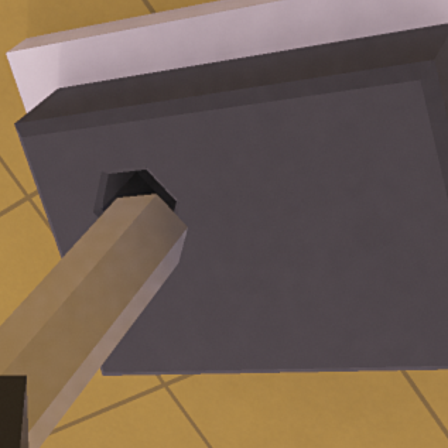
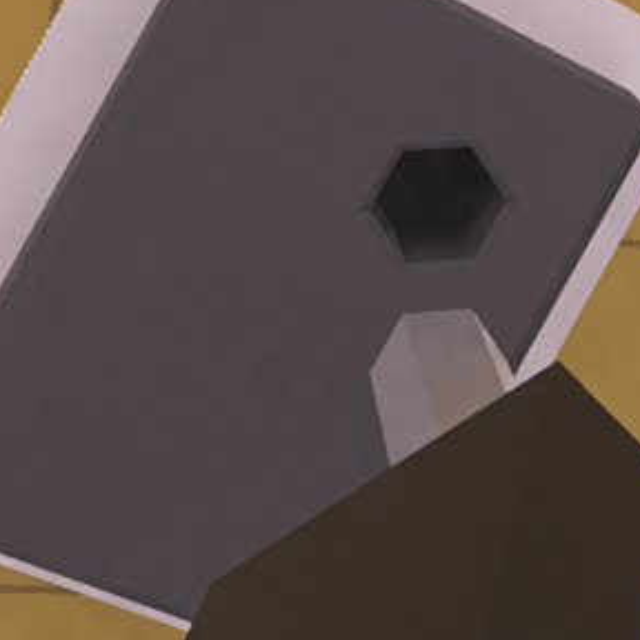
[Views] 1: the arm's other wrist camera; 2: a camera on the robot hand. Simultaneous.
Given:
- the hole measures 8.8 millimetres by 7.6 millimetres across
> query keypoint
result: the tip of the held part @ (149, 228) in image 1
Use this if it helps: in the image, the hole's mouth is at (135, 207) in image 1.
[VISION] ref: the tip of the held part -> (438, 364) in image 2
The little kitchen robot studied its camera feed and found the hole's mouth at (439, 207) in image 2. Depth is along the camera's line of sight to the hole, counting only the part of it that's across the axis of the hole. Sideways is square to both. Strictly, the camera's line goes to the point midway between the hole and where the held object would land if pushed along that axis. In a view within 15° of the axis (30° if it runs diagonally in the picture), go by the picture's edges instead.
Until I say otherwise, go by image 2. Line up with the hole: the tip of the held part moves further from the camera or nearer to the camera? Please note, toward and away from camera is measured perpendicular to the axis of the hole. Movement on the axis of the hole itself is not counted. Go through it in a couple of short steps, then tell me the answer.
Image 2: tip at (438, 364), hole at (439, 207)
Image 1: tip at (149, 228), hole at (135, 207)
Let g be the gap along the axis, d the offset away from image 2's camera, and s the offset to the right in image 2
s ≈ -3.7 mm
In image 2 it looks 8.7 mm out along the axis: 0.27 g + 0.96 d + 0.05 s = 8.7
In image 1 it looks 0.5 mm out along the axis: 0.6 g - 0.78 d + 0.18 s = 0.5
Solving: g = 10.2 mm, d = 6.4 mm
So: Nearer
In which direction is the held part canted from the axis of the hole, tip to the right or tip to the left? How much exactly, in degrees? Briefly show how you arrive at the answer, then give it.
Tip at (438, 364)
10 mm back along its center line: (456, 421)
If it were straight, that would be at (458, 422)
The difference has a component of 1.1 px to the left
At about 18.45 px/mm, that's 1.1 / 18.45 = 0.1 mm
Its back end leans asin(0.1 / 10) = 1° that way, so its tip points to the right
So: Right, 1 deg
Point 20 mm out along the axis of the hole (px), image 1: (45, 309)
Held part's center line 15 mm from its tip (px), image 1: (78, 314)
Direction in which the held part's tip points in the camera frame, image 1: [0.43, -0.43, 0.79]
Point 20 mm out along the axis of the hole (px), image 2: (480, 296)
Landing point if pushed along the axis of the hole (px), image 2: (420, 314)
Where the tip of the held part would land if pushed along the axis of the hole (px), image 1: (190, 180)
